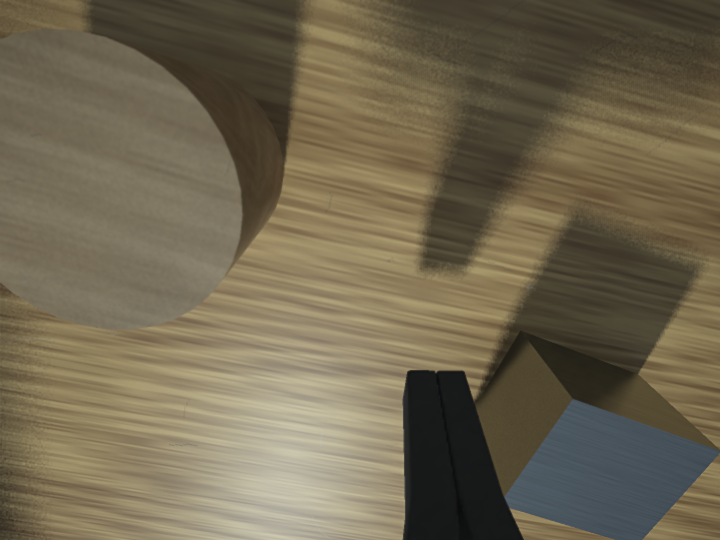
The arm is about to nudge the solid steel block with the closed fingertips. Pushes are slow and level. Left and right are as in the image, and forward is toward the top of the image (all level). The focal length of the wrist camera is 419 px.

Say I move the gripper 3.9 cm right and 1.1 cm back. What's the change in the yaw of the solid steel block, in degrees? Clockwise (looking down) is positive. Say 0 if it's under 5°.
9

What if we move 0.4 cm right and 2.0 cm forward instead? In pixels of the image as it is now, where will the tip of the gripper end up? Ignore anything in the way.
[454, 321]

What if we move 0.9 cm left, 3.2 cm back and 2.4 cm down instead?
[387, 421]
